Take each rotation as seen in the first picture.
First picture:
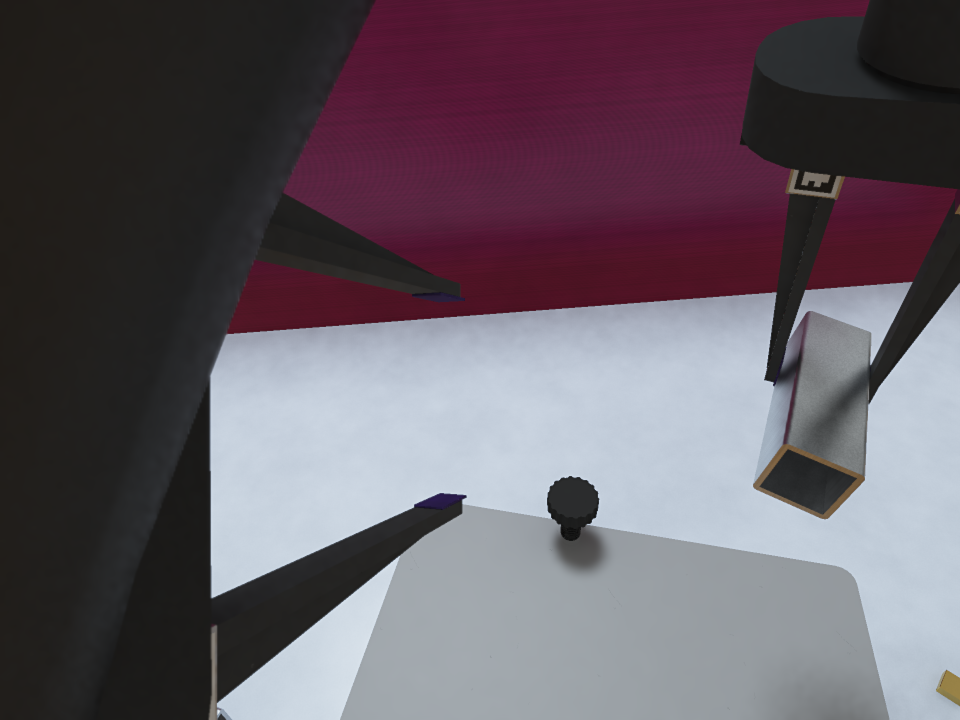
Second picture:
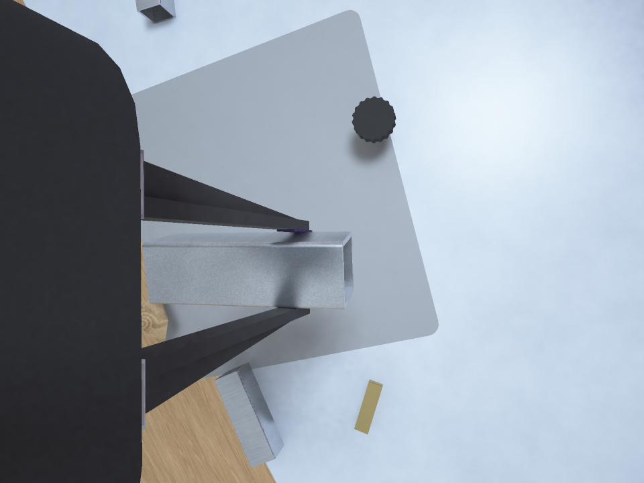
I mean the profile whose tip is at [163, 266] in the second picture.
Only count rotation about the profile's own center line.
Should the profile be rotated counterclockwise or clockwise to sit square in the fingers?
counterclockwise
